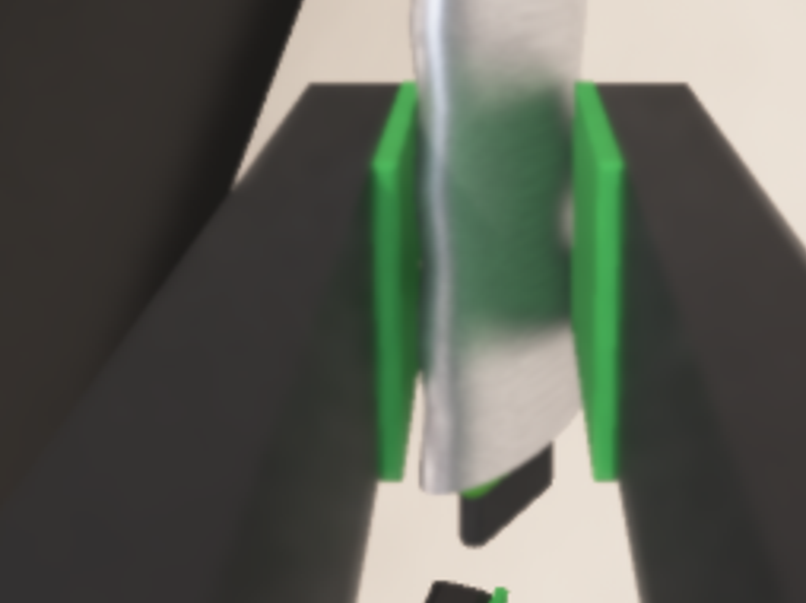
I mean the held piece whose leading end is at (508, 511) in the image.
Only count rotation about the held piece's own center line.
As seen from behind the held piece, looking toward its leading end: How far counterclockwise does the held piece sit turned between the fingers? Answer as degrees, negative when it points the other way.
-30.6
